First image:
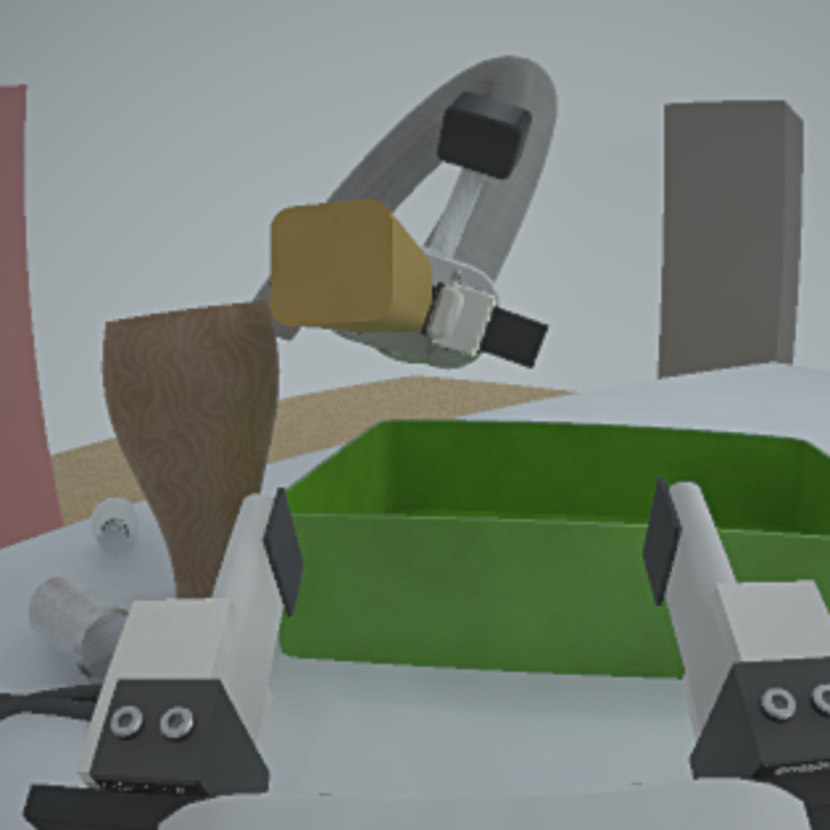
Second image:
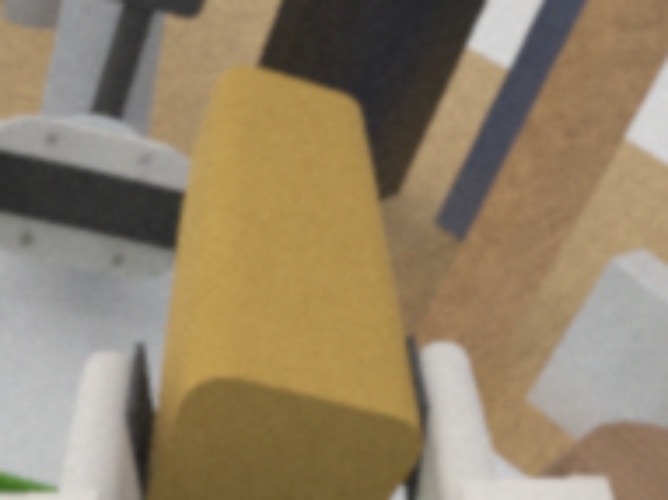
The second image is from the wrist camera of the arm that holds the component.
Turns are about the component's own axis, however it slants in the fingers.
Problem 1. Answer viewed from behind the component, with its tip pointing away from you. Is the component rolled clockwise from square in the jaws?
yes
